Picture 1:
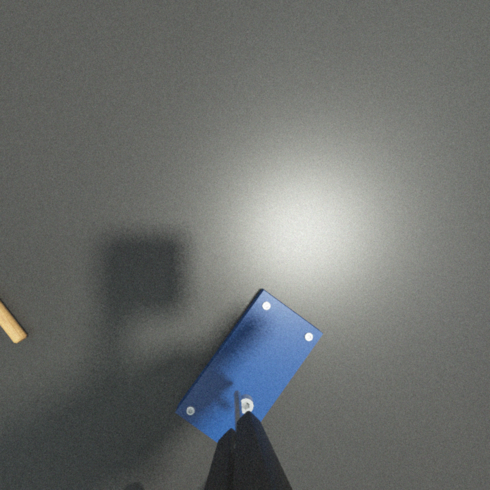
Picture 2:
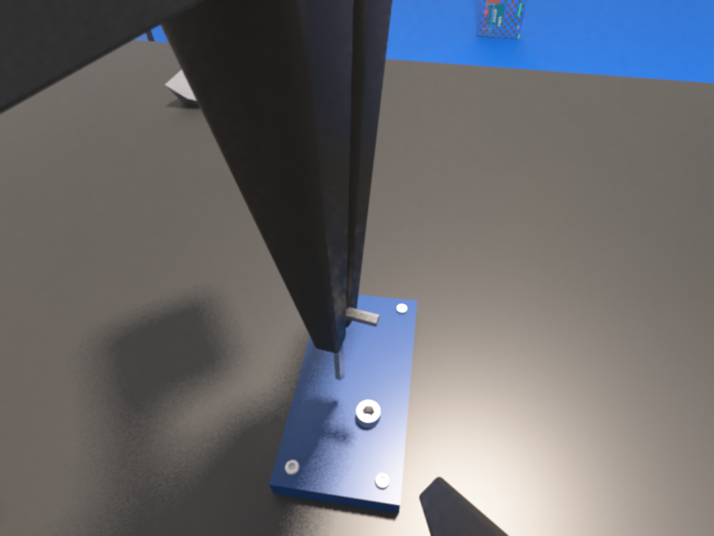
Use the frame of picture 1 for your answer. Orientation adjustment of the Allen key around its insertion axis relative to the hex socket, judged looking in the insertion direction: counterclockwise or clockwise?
counterclockwise

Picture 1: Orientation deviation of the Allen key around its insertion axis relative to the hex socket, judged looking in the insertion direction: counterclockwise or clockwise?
clockwise

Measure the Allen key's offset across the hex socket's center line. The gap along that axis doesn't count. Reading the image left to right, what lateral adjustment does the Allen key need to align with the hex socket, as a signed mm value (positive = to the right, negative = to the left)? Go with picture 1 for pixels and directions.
+3.8 mm

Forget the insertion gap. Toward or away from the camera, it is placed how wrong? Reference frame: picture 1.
Too much toward the camera

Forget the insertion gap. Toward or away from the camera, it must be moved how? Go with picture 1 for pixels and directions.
Away from the camera

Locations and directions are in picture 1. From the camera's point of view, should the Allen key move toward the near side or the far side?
Toward the far side.
